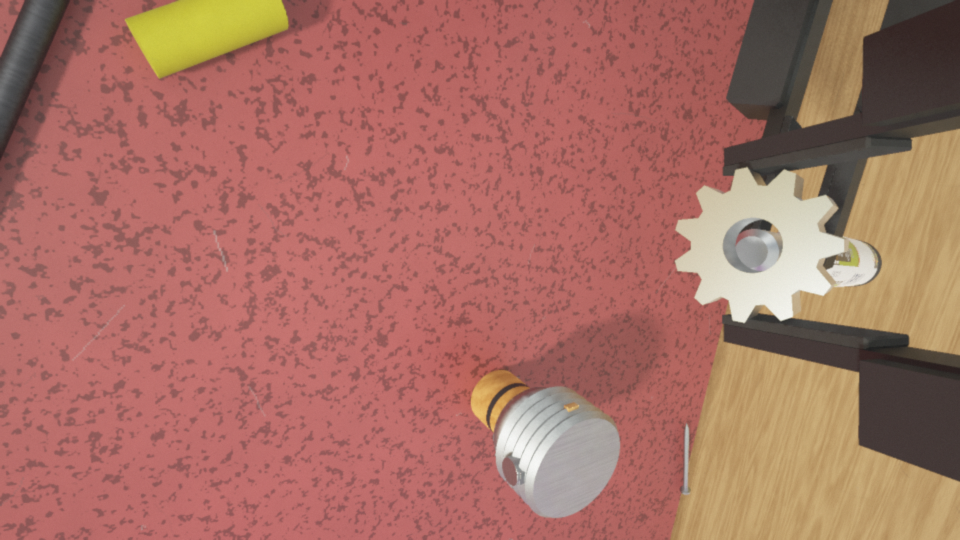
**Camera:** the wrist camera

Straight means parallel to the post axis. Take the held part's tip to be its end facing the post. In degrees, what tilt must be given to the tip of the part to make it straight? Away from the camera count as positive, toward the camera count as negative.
-6.5°
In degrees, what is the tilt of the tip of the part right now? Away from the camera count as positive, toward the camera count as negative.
+6.5°
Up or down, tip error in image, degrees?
Up 1.9°
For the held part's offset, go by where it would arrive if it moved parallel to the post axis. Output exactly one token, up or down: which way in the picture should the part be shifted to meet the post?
down
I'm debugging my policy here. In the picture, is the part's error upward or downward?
Upward
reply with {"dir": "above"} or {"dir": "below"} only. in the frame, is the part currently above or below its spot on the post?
{"dir": "above"}
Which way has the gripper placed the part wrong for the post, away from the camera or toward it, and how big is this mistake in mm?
Toward the camera, 4.5 mm.
